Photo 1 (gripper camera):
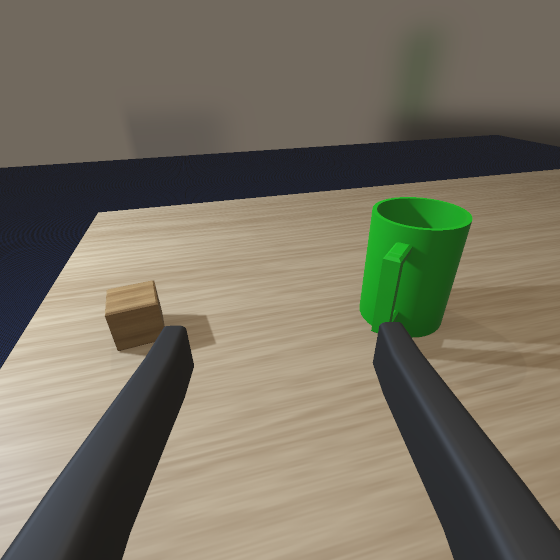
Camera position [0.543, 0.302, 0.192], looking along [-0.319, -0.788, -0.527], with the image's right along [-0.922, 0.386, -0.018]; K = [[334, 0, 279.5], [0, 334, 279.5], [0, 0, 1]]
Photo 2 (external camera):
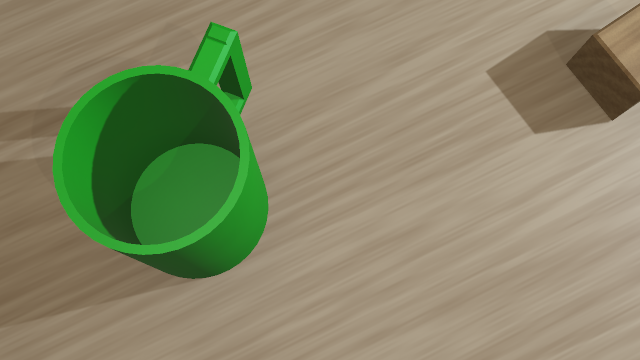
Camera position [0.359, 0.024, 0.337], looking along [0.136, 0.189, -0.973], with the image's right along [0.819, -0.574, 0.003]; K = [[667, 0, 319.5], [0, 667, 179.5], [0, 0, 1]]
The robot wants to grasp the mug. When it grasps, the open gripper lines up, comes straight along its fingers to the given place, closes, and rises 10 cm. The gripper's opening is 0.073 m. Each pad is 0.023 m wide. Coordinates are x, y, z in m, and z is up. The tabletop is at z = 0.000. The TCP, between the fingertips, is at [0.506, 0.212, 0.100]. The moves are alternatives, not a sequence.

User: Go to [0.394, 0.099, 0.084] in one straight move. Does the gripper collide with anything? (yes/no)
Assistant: yes

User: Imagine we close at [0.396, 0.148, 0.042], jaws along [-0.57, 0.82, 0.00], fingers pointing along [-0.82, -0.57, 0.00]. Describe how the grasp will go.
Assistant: It's held firmly, and lifts cleanly.

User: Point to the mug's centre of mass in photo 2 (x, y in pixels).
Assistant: [186, 176]

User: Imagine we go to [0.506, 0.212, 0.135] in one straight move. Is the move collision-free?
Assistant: Yes.

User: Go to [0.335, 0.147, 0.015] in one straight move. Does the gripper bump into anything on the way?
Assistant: Yes.

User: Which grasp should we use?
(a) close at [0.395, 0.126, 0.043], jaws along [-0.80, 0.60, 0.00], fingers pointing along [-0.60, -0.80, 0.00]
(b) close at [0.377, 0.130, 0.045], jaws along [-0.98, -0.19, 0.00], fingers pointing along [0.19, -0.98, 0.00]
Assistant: (a)
